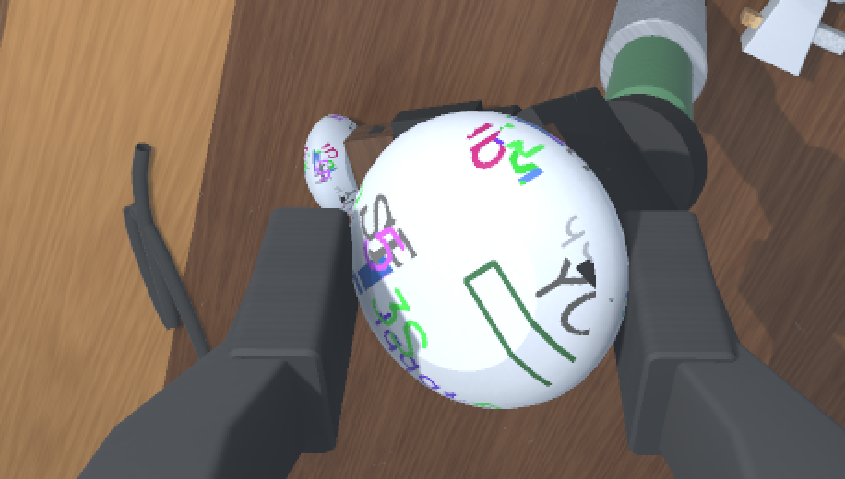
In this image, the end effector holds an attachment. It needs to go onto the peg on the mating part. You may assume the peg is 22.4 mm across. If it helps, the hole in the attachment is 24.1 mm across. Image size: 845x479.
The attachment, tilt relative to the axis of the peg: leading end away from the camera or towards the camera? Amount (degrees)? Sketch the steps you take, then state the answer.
Leading end at (639, 161)
50 mm back along its center line: (550, 216)
If it were straight, that would be at (620, 301)
The difference has a component of 61.4 px towards the camera
At about 5.34 px/mm, that's 61.4 / 5.34 = 11.5 mm
Its back end leans asin(11.5 / 50) = 13° that way, so its leading end points away from the camera
Answer: Away, 13°
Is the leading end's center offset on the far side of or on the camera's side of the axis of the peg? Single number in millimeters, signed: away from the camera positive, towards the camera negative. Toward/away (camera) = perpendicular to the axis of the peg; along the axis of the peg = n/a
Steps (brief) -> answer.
Leading end at (639, 161), peg at (644, 132)
Gap along the axis ≈ 24.7 mm
Pushed straight on, it lands at (645, 114)
Its miss has a component of 17.4 px towards the camera
Scale that way ≈ 3.85 px/mm
Offset = 17.4 / 3.85 = 4.5 mm
Answer: -4.5
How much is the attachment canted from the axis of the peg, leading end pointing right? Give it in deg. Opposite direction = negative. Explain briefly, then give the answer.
Leading end at (639, 161)
50 mm back along its center line: (550, 216)
If it were straight, that would be at (620, 301)
The difference has a component of 79.8 px left
At about 6.38 px/mm, that's 79.8 / 6.38 = 12.5 mm
Its back end leans asin(12.5 / 50) = 14° that way, so its leading end points right
Answer: 14
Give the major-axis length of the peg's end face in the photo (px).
78 px
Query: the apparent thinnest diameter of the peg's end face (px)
69 px
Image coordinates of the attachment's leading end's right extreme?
(707, 174)
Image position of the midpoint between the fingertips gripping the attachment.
(483, 259)
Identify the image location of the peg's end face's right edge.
(683, 137)
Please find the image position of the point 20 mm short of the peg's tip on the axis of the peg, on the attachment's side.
(639, 169)
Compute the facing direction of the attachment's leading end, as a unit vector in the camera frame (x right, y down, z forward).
[0.44, -0.14, 0.89]
